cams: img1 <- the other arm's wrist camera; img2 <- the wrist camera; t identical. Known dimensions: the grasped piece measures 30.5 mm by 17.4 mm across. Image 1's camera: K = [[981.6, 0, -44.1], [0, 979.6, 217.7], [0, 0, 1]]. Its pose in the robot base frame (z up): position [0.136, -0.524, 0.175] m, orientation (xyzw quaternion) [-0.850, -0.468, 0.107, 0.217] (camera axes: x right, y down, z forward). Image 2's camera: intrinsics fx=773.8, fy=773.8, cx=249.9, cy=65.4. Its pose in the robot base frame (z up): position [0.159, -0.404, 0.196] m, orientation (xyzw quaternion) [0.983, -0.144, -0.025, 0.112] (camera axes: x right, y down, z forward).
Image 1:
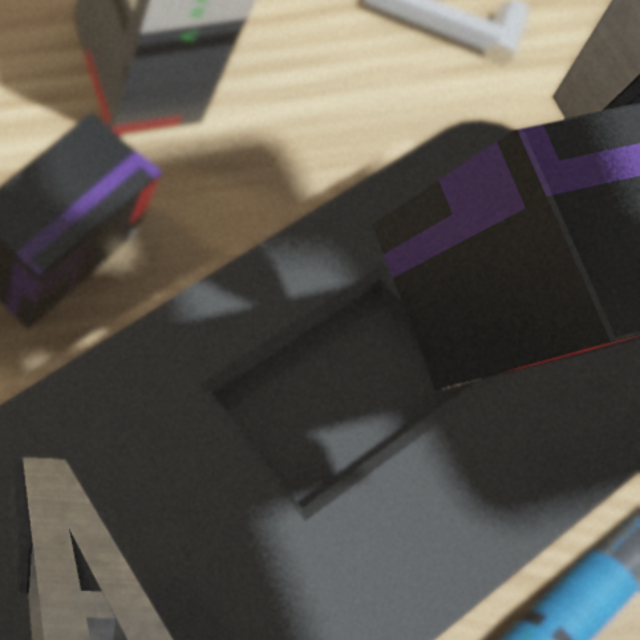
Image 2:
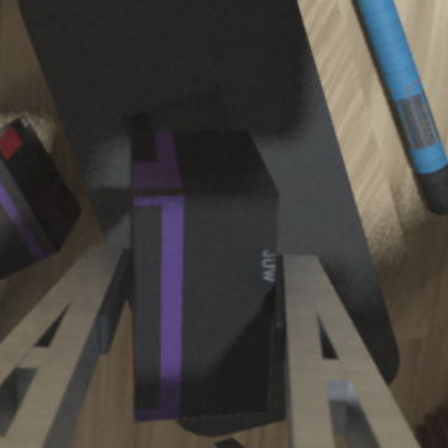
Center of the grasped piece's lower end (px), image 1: x=537, y=274
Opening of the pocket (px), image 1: x=347, y=383
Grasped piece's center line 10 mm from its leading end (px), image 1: x=605, y=246
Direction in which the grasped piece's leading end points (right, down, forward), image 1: [-0.06, 0.31, 0.95]
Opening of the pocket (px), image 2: x=197, y=177
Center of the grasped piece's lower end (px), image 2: x=188, y=224
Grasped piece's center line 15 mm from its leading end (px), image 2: x=197, y=271
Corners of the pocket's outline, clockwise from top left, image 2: x=129, y=118, x=217, y=93, x=262, y=235, x=178, y=258
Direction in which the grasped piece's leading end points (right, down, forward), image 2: [-0.16, -0.23, 0.96]
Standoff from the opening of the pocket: 35.2 mm
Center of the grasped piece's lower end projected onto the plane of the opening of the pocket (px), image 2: x=205, y=148
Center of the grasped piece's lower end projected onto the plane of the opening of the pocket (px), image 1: x=394, y=384
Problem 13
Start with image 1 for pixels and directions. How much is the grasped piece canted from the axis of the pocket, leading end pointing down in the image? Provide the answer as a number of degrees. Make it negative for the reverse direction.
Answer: -10
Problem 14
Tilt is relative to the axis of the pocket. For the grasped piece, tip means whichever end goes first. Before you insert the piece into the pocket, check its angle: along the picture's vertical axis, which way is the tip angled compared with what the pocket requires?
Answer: Up
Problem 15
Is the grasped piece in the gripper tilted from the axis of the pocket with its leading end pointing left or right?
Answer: Left
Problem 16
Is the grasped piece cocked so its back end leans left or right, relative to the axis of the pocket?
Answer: Right
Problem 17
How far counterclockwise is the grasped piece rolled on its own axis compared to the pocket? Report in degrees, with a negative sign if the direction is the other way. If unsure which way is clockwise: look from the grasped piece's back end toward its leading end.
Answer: -19
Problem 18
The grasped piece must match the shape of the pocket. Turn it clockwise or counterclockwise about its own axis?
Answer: Counterclockwise
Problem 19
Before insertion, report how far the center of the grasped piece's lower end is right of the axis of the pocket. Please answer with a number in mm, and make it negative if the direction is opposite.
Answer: 6.4
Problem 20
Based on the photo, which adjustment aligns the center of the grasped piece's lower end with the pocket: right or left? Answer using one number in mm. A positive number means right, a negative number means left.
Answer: -6.4
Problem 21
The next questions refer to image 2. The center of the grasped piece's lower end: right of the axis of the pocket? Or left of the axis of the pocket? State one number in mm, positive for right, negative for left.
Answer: 0.4
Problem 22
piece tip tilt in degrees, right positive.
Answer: -10
